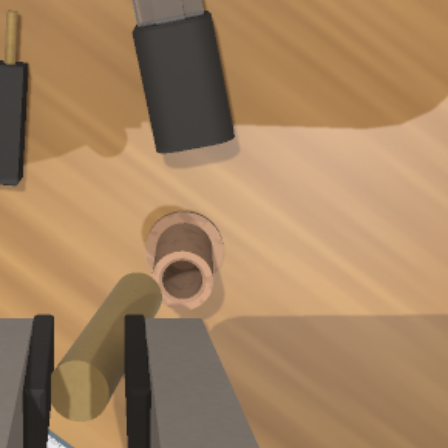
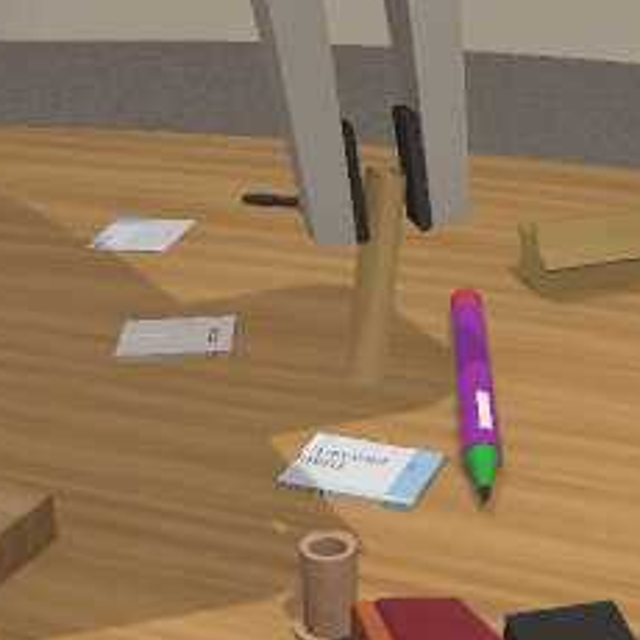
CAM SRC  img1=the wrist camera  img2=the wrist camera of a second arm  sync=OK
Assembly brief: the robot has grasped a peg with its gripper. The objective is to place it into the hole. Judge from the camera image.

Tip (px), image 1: (138, 296)
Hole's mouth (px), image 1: (182, 281)
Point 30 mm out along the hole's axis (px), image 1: (177, 349)
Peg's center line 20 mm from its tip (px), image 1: (107, 344)
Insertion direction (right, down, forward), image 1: [0.08, -0.16, 0.98]
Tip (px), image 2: (365, 375)
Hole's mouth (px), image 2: (328, 544)
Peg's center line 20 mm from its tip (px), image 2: (377, 262)
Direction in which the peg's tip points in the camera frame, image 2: [-0.03, 0.84, 0.55]
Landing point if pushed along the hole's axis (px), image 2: (370, 571)
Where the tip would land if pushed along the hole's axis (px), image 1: (151, 219)
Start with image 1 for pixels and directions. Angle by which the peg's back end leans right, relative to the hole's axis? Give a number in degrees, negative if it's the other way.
-7
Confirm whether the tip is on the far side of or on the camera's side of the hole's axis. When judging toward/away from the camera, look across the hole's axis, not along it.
Camera's side
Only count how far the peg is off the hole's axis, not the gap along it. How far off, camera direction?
10.1 mm too close to the camera.
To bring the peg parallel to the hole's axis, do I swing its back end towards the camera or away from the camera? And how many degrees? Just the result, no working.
2° away
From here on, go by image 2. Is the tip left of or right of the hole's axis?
Right
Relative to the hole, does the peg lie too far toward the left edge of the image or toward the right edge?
It lies too far toward the right edge.
